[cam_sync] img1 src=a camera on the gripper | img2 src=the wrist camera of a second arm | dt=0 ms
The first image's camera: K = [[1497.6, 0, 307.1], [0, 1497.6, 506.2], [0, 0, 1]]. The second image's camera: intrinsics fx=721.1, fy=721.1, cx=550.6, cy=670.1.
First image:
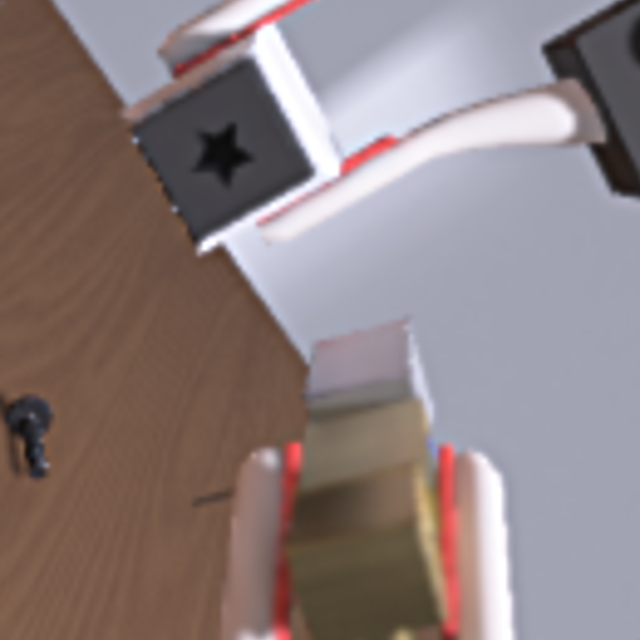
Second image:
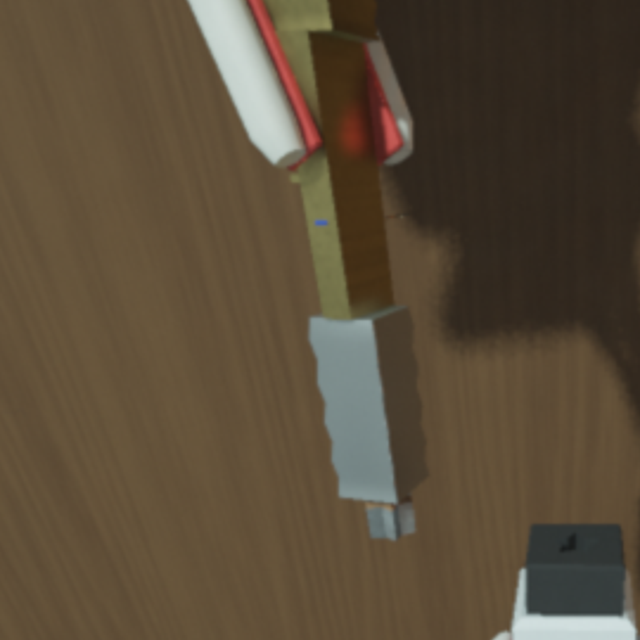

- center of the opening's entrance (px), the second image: (575, 543)
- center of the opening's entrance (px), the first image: (220, 154)
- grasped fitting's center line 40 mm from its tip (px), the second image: (327, 80)
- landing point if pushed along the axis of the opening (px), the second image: (395, 553)
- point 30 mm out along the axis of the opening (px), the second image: (580, 254)
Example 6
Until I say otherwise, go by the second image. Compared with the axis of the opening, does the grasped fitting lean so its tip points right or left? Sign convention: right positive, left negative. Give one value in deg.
0
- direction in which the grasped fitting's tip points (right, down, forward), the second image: [0.00, 0.81, 0.59]
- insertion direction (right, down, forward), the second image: [0.00, 0.81, 0.59]
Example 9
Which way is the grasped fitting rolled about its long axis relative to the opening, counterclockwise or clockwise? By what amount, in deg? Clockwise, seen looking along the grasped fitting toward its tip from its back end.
clockwise, 14 deg
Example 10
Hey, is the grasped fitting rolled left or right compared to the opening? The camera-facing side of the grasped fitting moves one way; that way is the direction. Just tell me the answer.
left
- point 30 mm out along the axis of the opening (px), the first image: (175, 207)
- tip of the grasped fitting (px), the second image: (392, 532)
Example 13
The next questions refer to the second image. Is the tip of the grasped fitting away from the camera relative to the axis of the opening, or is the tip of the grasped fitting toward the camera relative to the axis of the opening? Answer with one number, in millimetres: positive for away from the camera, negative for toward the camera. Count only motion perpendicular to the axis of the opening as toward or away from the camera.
0
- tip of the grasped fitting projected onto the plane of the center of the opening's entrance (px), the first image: (371, 346)
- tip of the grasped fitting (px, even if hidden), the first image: (371, 353)
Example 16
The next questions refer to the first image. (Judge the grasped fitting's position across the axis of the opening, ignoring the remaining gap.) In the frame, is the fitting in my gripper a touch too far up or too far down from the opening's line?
down
